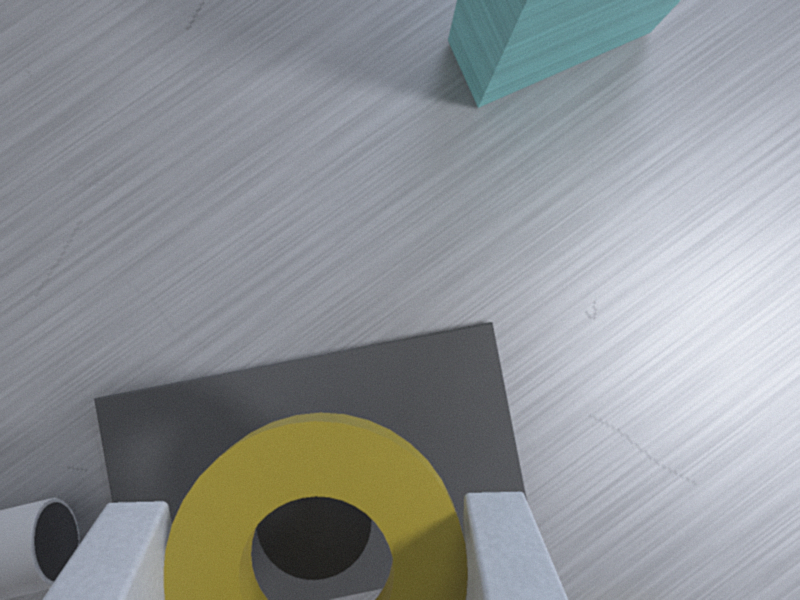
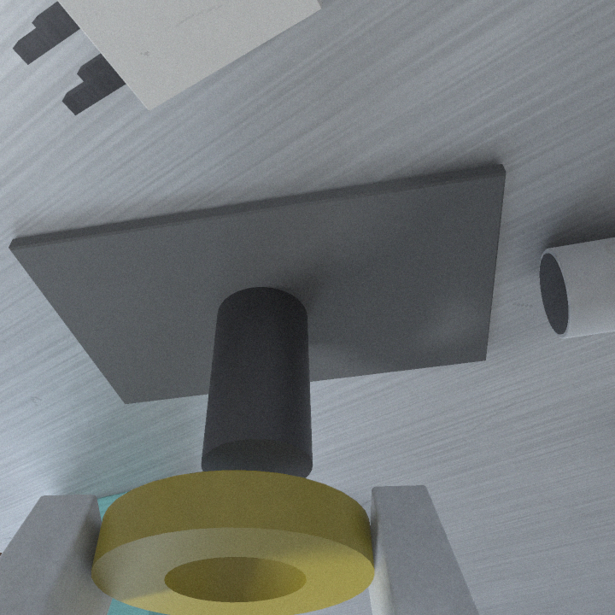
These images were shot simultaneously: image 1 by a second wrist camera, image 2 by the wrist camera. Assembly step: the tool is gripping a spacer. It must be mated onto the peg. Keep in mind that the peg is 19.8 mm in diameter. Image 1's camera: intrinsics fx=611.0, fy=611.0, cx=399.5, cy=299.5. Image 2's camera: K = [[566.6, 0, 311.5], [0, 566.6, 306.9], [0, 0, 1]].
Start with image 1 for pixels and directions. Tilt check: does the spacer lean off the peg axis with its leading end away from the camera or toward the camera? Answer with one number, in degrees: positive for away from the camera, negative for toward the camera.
0.0

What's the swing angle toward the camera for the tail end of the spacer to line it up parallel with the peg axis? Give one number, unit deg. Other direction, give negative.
0.0

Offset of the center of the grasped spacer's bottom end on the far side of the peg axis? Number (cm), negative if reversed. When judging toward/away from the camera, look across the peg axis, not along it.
0.0
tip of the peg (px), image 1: [314, 521]
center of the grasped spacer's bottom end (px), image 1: [322, 552]
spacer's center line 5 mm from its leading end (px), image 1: [318, 565]
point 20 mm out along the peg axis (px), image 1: [297, 570]
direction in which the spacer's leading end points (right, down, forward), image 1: [-0.03, 0.03, 1.00]
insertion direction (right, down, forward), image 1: [-0.03, 0.03, 1.00]
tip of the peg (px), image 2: [257, 466]
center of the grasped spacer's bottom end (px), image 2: [239, 529]
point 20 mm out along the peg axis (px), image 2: [253, 587]
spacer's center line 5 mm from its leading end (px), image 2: [237, 561]
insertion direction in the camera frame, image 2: [-0.03, -0.74, 0.68]
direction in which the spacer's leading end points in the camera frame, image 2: [-0.03, -0.74, 0.68]
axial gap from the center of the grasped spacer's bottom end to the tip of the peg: 1.1 cm
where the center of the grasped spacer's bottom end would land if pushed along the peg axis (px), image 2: [242, 465]
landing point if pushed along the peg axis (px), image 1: [329, 526]
